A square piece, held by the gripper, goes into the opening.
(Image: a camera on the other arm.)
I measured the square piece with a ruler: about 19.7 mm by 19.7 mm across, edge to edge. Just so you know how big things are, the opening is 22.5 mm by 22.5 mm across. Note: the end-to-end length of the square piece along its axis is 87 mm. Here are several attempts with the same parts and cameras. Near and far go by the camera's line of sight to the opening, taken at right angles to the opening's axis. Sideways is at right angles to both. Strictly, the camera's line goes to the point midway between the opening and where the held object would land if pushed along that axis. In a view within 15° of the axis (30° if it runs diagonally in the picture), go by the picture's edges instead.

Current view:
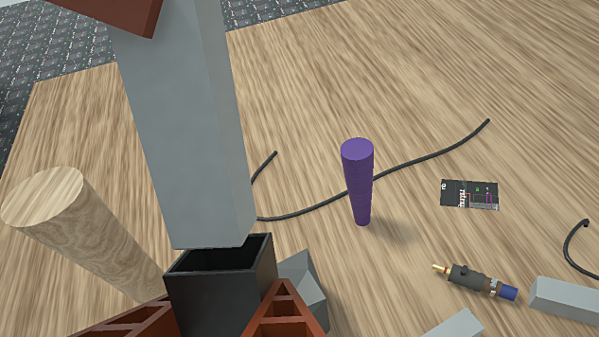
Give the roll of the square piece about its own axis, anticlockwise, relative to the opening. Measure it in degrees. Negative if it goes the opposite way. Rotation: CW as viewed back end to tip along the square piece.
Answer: 0.0

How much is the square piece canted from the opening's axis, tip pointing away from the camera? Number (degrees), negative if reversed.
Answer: 0.0

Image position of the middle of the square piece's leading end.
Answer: [218, 234]

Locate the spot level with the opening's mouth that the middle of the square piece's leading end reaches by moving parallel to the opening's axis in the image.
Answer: [222, 251]

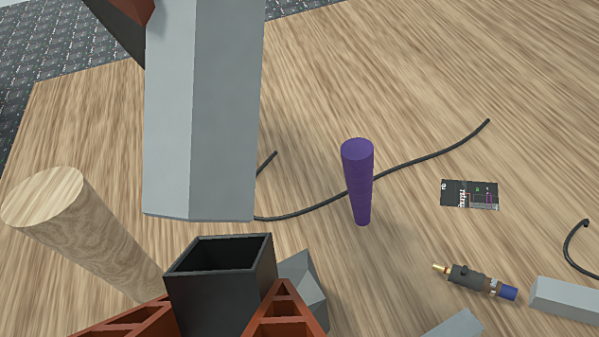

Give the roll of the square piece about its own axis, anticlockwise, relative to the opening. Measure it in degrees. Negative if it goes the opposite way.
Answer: -33.4

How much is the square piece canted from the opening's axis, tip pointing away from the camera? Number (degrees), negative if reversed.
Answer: -15.8

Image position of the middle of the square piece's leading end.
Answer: [199, 219]

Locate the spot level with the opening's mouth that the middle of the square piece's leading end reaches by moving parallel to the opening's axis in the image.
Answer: [211, 268]

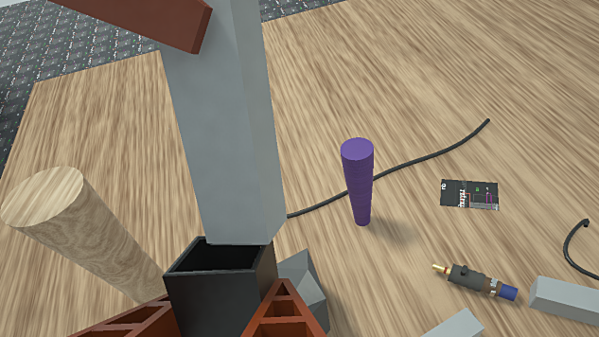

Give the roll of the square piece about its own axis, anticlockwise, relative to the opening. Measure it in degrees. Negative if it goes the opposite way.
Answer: -8.1

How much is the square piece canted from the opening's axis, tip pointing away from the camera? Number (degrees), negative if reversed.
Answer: 0.0

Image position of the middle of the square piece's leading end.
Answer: [250, 232]

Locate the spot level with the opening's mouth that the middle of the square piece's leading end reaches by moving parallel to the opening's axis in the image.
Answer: [251, 239]

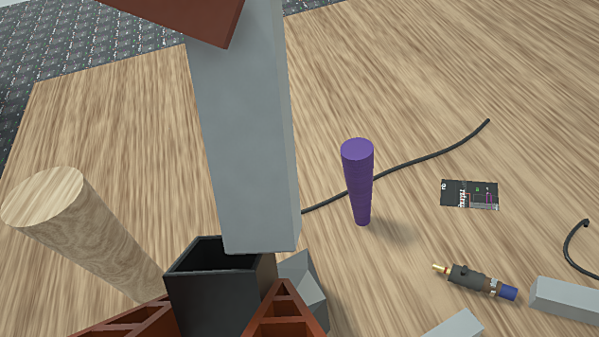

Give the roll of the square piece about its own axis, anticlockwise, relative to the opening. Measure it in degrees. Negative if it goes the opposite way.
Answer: 0.4

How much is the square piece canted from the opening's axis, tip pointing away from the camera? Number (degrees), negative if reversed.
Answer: -1.5

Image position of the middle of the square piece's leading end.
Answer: [267, 240]

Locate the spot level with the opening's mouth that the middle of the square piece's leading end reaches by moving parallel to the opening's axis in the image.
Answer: [268, 249]

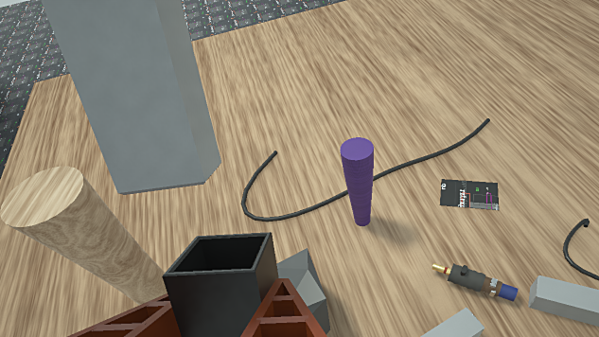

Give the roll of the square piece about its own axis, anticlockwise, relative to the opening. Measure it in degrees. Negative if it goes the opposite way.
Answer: 6.3

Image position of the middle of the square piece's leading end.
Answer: [176, 179]

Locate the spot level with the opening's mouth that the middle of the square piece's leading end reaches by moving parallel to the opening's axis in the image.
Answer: [199, 267]

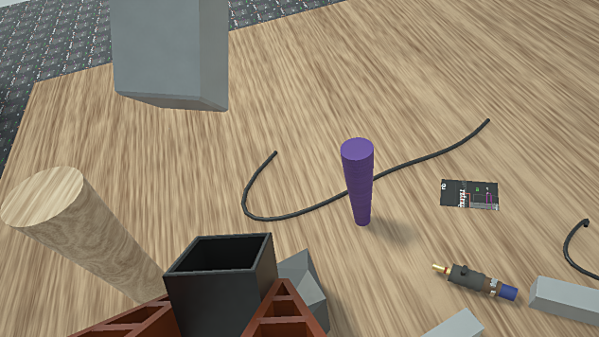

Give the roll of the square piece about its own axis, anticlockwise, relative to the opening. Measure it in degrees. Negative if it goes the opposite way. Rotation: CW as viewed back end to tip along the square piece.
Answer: -1.3

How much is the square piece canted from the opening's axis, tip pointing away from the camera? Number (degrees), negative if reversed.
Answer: -10.2

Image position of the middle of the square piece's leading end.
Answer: [177, 104]

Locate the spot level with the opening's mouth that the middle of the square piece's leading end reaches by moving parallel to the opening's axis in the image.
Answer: [213, 252]

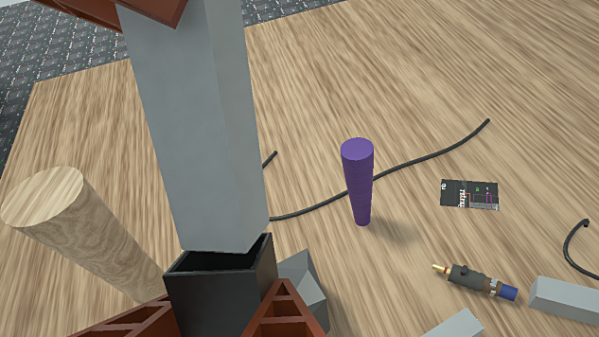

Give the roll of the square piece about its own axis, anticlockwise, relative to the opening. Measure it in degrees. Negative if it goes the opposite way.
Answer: -8.4

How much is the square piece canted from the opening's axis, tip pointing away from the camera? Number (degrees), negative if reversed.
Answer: 2.3

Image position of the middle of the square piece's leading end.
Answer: [228, 237]

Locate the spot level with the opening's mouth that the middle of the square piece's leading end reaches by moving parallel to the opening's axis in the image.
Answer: [231, 249]

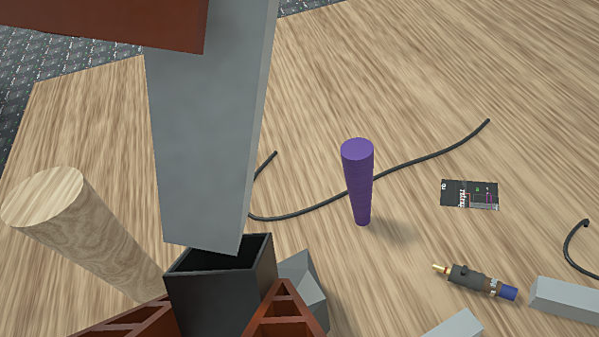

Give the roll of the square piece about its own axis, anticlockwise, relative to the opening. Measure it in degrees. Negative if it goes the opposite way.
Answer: 2.0

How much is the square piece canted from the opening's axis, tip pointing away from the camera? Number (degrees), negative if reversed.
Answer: 27.3

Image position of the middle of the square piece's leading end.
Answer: [209, 226]

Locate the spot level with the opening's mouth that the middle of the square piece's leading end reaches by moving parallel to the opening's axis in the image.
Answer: [215, 252]
